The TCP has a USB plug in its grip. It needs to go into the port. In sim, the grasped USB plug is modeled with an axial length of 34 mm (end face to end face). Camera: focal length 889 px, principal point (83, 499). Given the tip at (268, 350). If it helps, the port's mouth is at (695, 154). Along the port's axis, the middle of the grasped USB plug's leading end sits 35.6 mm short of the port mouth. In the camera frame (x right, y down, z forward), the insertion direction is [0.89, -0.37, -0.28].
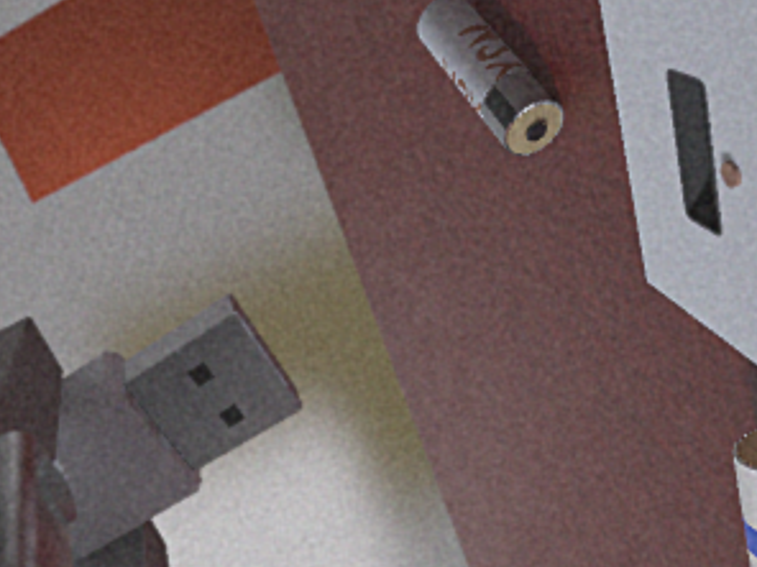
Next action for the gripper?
Tilt the USB plug's tail end 8° toward the top of the picture and 5° to the near side, pivoting on its tip. Move the USB plug 0.1 cm toward the top of the picture and 0.1 cm to the near side. Then slide it straight in.
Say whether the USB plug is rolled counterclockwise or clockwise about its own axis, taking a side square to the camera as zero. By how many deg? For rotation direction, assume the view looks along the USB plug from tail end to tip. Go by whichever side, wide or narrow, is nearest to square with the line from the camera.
27° clockwise
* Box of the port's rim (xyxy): [668, 71, 720, 234]
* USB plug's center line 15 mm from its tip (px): (132, 434)
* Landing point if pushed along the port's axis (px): (692, 164)
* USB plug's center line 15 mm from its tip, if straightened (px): (119, 416)
